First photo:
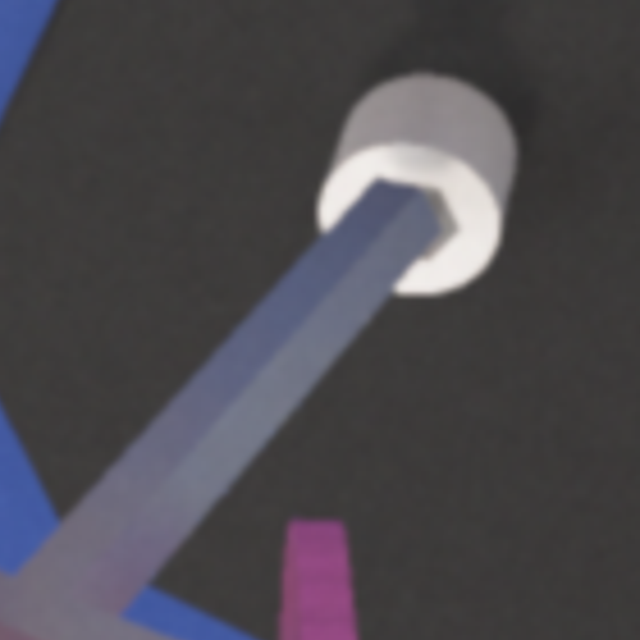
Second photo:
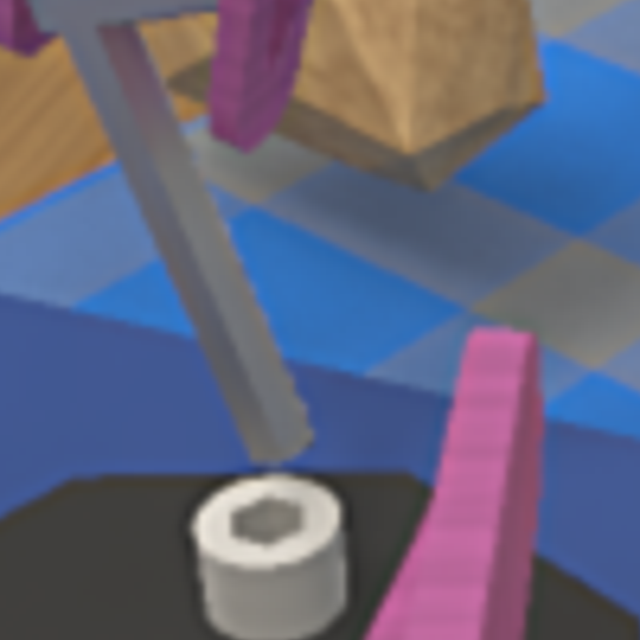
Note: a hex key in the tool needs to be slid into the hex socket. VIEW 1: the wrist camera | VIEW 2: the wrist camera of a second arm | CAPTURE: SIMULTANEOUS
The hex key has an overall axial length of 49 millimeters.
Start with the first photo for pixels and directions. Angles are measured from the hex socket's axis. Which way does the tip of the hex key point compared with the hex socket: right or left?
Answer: Right
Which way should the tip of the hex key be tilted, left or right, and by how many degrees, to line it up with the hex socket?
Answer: Left, 16 degrees
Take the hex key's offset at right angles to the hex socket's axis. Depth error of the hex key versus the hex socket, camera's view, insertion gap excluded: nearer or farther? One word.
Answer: nearer
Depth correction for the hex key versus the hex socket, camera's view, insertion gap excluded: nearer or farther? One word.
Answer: farther
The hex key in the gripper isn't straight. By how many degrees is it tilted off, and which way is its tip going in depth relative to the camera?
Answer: 3°, tip toward the camera
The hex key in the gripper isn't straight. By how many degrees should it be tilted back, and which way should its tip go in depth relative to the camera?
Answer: 3°, tip away from the camera
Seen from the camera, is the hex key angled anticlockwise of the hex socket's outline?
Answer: Yes
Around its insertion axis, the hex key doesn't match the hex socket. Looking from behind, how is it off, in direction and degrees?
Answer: Counter-clockwise by 5°
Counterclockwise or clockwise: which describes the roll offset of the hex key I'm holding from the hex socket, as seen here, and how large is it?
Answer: Counterclockwise, 5°.
